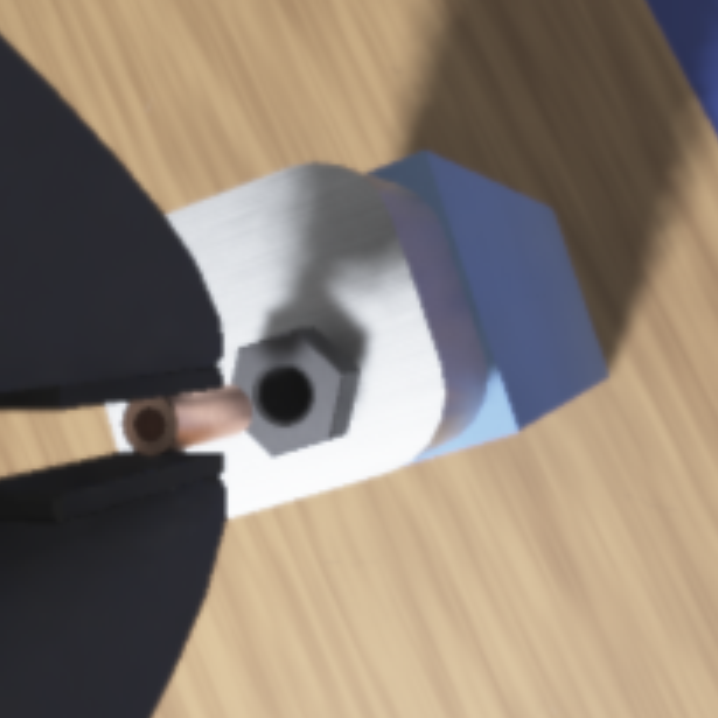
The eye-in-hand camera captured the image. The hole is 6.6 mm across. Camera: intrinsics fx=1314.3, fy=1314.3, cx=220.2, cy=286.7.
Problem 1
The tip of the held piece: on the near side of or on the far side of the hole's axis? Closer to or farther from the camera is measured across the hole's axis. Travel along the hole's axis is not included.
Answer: far side
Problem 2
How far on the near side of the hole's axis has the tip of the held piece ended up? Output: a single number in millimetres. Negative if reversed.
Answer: -3.2
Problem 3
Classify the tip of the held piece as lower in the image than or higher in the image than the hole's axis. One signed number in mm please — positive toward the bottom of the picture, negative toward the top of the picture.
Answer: 0.5
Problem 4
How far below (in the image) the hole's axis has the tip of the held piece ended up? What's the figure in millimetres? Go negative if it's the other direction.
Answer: 0.5
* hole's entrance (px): (283, 393)
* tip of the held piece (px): (225, 410)
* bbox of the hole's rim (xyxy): [256, 365, 310, 421]
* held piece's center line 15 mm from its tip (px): (169, 421)
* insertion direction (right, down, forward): [0.37, 0.01, 0.93]
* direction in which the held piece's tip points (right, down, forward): [0.37, 0.02, 0.93]
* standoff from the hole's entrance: 10.6 mm
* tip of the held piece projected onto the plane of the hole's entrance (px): (259, 403)
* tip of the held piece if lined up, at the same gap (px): (251, 400)
